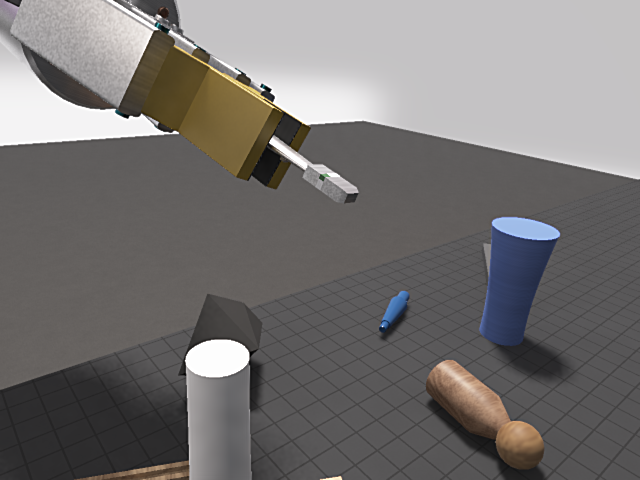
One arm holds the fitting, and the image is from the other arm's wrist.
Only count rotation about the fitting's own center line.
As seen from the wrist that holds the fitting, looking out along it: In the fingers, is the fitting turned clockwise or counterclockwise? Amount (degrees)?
15.1° clockwise
